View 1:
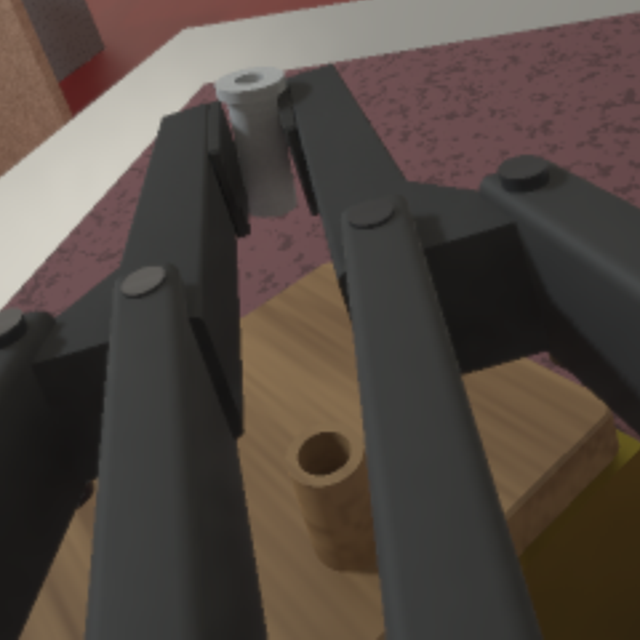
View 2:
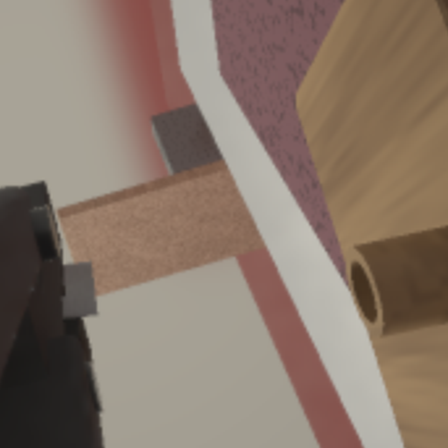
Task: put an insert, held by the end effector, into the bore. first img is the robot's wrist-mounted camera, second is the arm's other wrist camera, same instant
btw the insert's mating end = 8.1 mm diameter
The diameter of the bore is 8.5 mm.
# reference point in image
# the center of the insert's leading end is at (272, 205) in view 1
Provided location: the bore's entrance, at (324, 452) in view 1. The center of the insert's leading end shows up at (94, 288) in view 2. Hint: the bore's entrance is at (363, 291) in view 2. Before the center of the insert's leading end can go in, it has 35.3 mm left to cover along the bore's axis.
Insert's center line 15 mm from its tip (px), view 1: (256, 118)
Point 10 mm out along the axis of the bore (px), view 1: (307, 398)
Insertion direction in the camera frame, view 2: [0.97, -0.22, -0.05]
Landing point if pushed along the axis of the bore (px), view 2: (326, 238)
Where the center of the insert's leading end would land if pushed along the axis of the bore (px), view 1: (329, 389)
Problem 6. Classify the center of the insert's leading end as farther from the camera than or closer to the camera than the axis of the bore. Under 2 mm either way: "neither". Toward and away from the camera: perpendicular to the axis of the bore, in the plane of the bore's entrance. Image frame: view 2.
Farther
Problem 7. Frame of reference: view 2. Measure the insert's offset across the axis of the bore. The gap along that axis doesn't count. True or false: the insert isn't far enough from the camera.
False
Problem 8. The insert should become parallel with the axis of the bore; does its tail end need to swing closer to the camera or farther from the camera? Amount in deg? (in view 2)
2° farther
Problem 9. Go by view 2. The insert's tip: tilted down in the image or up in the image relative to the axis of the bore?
Down
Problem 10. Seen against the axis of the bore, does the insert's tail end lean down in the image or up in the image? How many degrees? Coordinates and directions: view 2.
6° up
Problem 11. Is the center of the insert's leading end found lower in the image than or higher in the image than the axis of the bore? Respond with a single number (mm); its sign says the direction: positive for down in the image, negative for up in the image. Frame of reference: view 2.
-8.3
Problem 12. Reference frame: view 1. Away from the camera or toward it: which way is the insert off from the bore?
away
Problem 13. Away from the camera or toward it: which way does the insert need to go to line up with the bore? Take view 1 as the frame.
toward
